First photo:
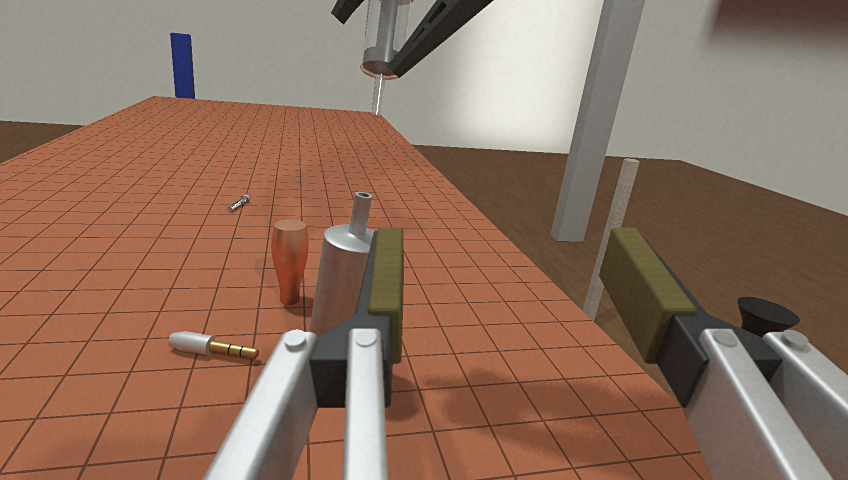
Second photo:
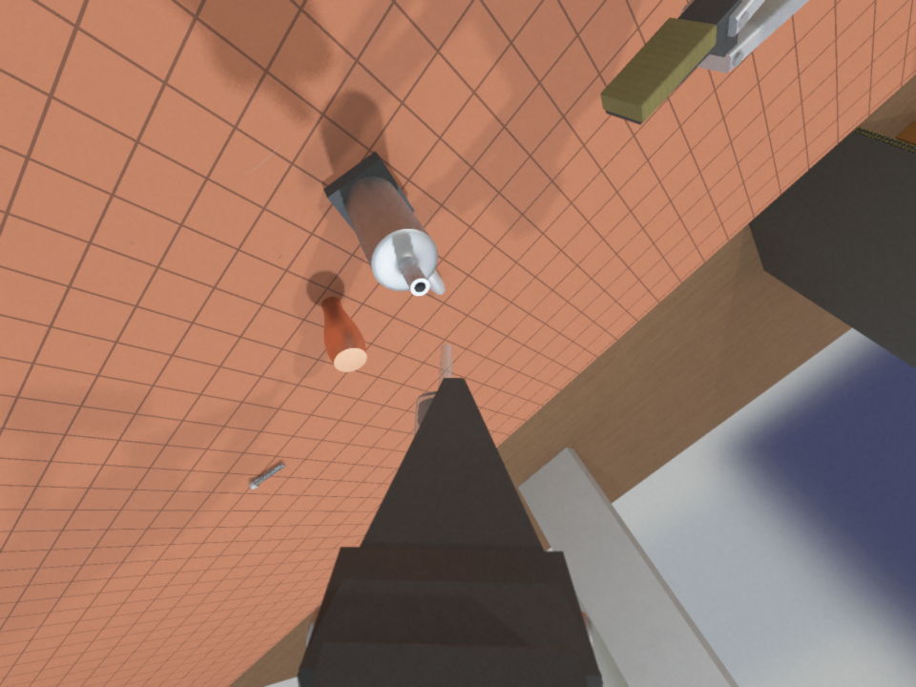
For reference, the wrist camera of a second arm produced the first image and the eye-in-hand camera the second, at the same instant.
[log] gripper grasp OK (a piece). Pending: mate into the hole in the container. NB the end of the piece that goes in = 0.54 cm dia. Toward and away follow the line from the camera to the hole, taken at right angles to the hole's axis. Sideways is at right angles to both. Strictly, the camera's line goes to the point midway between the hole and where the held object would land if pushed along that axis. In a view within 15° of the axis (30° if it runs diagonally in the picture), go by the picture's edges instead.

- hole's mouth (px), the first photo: (363, 194)
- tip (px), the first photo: (375, 116)
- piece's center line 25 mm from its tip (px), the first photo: (381, 67)
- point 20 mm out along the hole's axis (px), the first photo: (370, 157)
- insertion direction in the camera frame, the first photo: [-0.21, 0.90, 0.37]
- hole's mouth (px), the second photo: (420, 287)
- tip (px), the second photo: (446, 346)
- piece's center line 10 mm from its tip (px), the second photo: (445, 369)
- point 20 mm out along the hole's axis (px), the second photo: (434, 311)
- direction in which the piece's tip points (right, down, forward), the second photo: [0.02, -0.87, 0.50]
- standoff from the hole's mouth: 40.3 mm
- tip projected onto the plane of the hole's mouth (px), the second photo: (416, 292)
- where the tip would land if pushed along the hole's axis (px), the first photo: (362, 192)

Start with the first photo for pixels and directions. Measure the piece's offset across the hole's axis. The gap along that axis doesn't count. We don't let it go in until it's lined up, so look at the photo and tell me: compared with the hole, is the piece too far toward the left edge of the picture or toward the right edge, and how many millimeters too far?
Toward the left edge, 1.0 mm

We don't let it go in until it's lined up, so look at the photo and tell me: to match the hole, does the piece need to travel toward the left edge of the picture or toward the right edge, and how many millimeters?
Toward the right edge, 1.0 mm

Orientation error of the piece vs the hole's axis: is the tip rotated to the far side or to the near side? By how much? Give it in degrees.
28 degrees to the near side

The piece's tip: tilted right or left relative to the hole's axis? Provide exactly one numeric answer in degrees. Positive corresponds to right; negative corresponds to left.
3

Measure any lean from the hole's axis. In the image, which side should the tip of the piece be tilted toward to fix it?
Left

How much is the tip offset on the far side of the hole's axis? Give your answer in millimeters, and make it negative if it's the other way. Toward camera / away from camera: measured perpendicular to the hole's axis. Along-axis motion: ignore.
3.0

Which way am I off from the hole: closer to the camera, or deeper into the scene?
Deeper into the scene.

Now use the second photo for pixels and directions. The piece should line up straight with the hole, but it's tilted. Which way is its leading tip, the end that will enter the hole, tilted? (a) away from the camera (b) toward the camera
b

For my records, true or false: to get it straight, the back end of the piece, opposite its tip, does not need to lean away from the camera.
True

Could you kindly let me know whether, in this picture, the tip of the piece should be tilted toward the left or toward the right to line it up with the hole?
The tip should be tilted toward the left.

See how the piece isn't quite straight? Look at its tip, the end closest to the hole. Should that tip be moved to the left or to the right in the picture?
Left
